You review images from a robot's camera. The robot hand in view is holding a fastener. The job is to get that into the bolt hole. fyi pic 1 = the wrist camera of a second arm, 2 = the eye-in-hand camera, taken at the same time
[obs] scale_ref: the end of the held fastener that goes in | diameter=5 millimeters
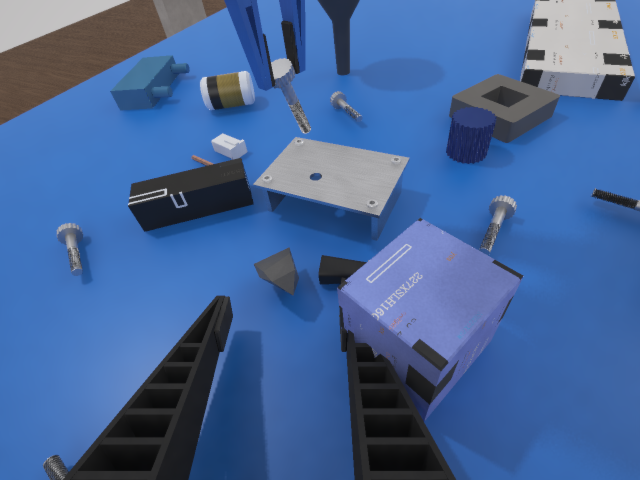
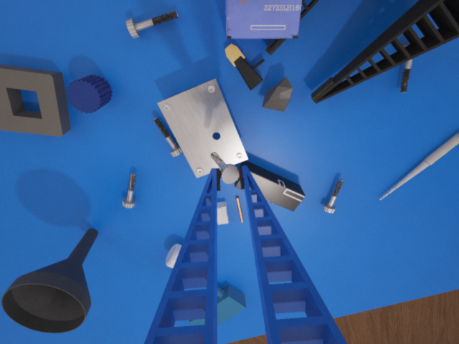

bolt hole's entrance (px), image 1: [315, 176]
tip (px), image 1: [306, 129]
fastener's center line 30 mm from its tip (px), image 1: [282, 78]
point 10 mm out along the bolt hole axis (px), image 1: [313, 160]
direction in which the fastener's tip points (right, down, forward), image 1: [0.30, 0.45, 0.84]
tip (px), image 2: [213, 154]
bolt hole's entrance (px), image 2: [216, 136]
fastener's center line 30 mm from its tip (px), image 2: [228, 172]
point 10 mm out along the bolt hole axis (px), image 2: [216, 140]
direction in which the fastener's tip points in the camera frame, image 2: [-0.35, -0.41, 0.84]
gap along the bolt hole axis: 24.0 mm
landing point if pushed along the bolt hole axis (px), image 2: [214, 142]
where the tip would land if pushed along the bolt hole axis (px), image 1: [312, 170]
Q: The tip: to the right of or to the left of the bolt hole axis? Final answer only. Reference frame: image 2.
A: left
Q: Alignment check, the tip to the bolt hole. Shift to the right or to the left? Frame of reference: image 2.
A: right
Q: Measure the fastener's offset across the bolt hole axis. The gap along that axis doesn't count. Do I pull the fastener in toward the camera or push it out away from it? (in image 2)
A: Pull it in toward the camera, 5.2 mm.
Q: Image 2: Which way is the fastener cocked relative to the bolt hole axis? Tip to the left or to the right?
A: left
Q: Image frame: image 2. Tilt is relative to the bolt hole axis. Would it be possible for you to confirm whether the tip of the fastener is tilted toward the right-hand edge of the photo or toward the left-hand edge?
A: It is tilted toward the left-hand edge.
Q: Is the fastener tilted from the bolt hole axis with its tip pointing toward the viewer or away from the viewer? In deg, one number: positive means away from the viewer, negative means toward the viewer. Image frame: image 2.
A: 4
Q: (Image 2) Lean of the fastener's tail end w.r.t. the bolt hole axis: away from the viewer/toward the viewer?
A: toward
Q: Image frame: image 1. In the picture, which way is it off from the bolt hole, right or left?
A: left
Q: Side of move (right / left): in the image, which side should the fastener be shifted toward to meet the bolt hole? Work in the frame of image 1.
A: Right
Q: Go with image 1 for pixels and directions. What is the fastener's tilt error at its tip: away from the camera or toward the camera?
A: The tip is off by 13° away from the camera.
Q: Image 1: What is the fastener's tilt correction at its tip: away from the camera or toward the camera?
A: The tip needs 13° toward the camera.
